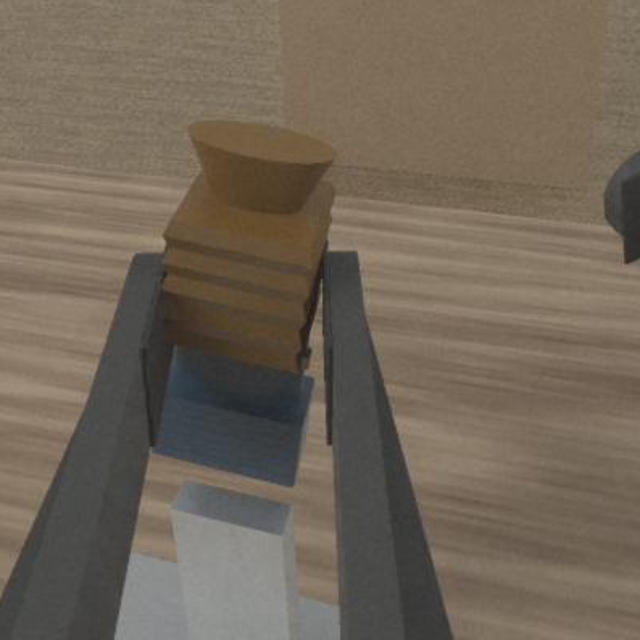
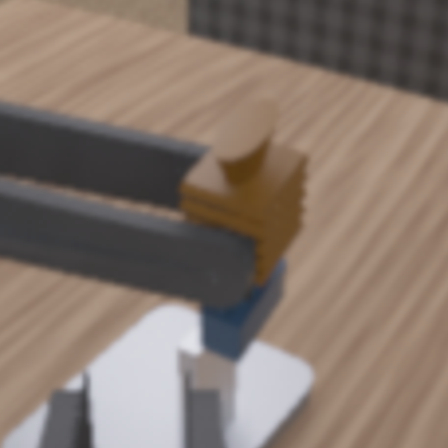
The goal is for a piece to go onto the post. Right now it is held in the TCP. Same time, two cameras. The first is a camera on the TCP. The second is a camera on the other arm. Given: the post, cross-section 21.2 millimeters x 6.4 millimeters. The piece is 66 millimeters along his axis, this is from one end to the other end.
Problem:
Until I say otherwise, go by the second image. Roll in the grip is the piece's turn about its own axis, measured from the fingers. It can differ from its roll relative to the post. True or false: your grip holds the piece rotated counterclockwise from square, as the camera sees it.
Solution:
False
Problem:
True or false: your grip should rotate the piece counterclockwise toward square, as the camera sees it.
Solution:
True
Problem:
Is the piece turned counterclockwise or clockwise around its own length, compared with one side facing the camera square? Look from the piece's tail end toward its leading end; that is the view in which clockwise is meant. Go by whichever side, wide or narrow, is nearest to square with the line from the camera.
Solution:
clockwise
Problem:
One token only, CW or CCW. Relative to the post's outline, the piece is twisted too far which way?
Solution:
CCW
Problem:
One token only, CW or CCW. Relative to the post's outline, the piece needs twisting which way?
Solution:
CW
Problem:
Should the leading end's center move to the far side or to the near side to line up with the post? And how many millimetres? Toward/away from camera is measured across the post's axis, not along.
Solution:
2.1 mm to the far side
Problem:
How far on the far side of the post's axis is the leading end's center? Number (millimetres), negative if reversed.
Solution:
-2.1
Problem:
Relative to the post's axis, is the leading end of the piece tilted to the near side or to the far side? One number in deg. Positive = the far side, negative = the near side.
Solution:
+8.7
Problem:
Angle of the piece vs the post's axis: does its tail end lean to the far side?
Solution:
no
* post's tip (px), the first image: [230, 506]
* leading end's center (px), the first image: [230, 445]
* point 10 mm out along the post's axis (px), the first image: [226, 467]
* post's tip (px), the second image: [209, 328]
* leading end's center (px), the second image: [242, 321]
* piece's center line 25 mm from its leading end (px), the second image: [244, 257]
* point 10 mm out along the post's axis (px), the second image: [209, 300]
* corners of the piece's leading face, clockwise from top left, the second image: [246, 281], [285, 296], [239, 365], [198, 347]
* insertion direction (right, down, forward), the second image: [0.00, 0.85, 0.53]
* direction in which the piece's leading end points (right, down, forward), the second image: [0.03, 0.76, 0.66]
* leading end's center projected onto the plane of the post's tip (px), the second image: [242, 334]
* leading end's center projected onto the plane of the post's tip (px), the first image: [231, 462]
